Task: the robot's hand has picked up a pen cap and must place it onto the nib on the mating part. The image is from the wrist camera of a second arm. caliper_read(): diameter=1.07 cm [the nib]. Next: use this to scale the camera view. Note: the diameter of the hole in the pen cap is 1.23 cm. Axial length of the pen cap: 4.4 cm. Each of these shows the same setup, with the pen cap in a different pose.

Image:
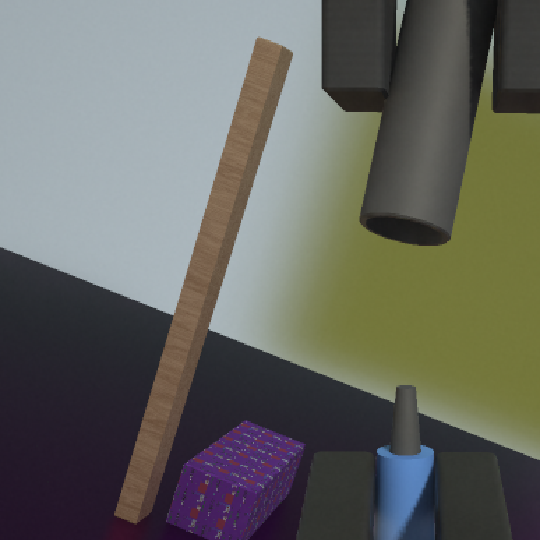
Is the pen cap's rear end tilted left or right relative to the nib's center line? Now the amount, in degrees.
11° right
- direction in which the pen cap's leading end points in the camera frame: [-0.20, 0.97, -0.11]

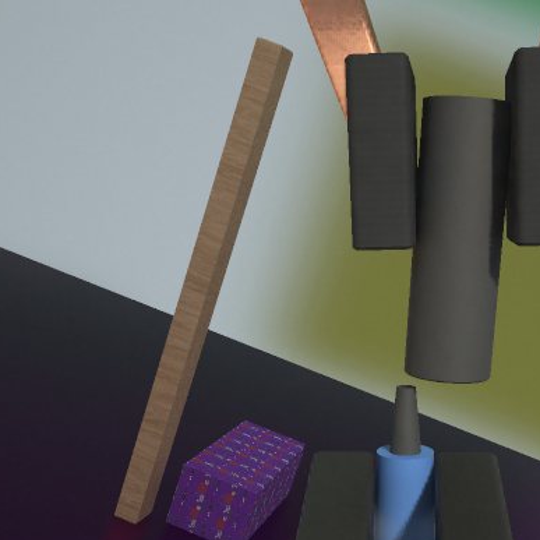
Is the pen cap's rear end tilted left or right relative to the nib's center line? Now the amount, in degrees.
3° right
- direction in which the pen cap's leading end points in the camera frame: [-0.07, 0.98, 0.20]

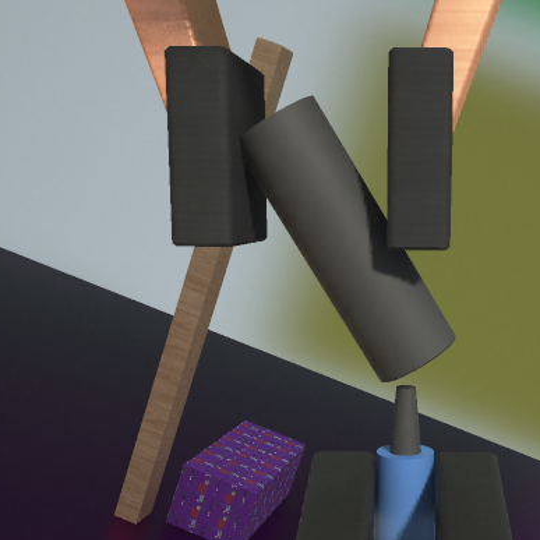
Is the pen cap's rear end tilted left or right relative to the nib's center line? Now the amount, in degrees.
32° left
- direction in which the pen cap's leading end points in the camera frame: [0.51, 0.84, 0.19]

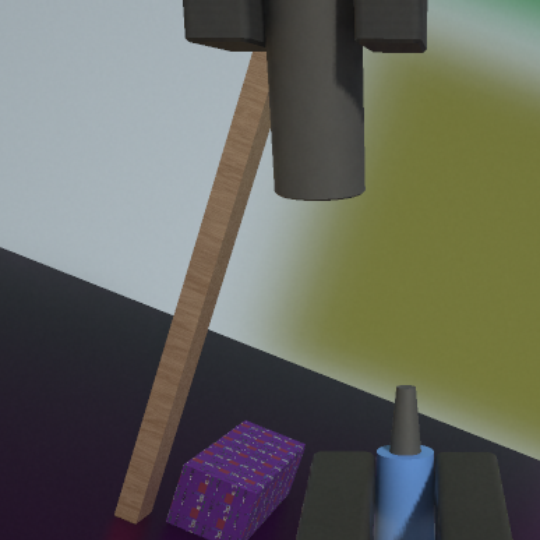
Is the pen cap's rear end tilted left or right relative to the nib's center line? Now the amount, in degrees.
1° left
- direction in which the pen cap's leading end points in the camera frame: [0.00, 0.92, 0.40]

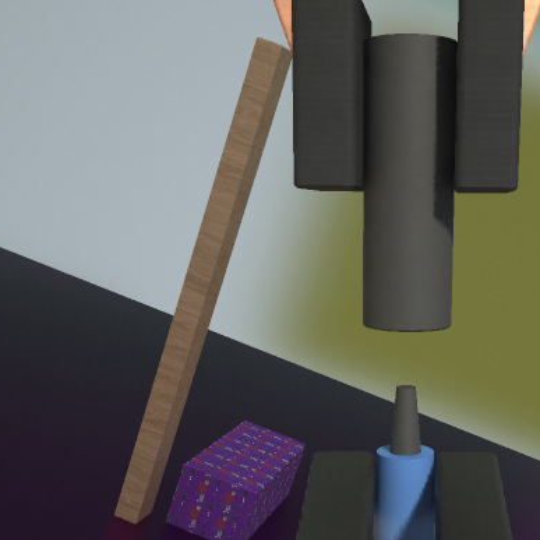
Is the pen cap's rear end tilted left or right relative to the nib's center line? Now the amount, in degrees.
0°
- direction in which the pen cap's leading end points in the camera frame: [-0.01, 0.98, 0.19]

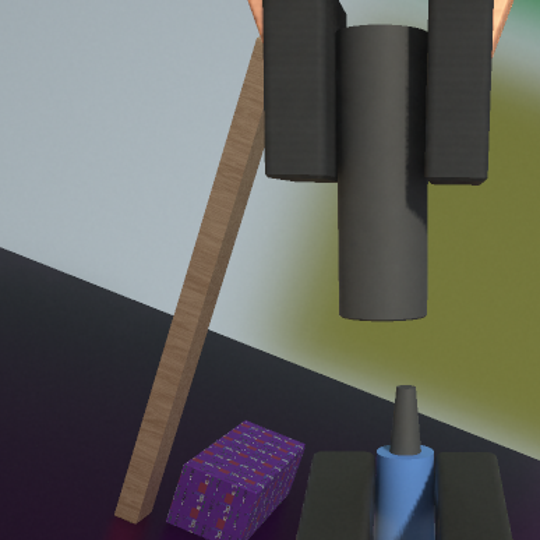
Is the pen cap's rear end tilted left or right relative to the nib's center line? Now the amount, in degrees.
1° left
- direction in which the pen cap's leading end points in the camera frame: [0.00, 0.98, 0.19]

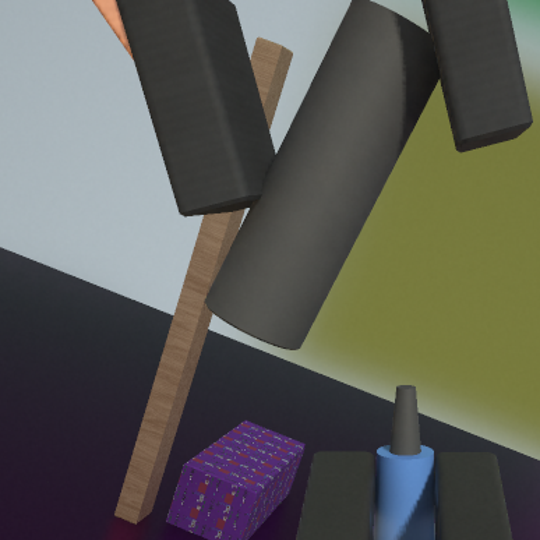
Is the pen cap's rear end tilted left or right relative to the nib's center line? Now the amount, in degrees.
27° right
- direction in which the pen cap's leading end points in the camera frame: [-0.47, 0.87, 0.16]

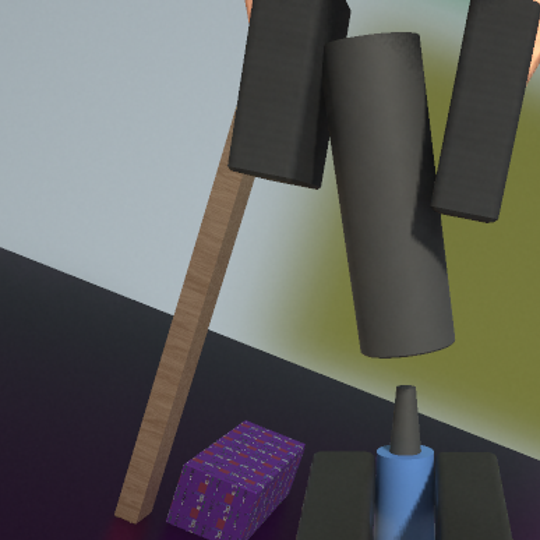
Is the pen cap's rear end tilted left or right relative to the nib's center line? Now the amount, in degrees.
8° left
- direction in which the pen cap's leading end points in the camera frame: [0.13, 0.96, 0.23]
